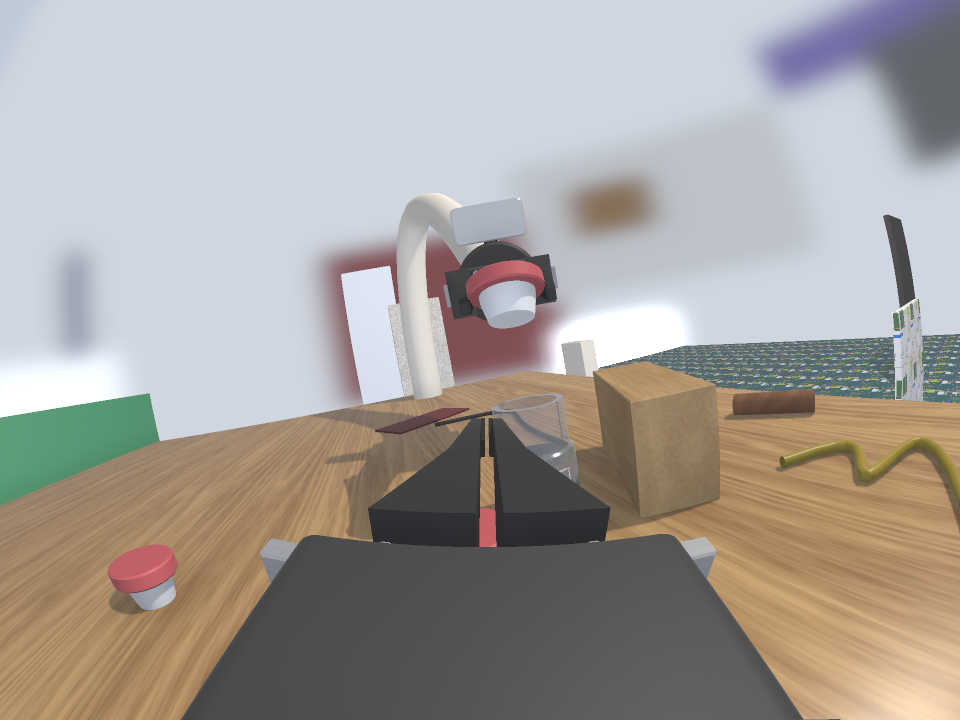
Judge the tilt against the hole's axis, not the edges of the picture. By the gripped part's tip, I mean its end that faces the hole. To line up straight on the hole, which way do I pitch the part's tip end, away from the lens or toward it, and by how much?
Away from the lens, 19°
